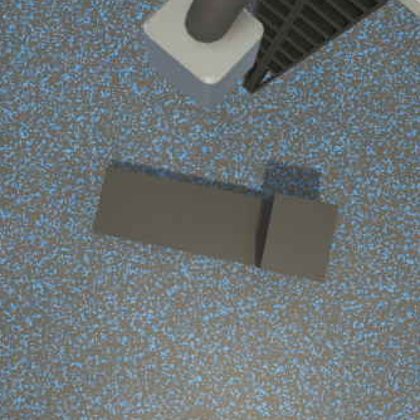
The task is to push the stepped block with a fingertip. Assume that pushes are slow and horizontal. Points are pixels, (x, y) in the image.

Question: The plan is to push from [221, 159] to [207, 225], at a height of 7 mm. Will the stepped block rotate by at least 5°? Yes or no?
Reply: Yes
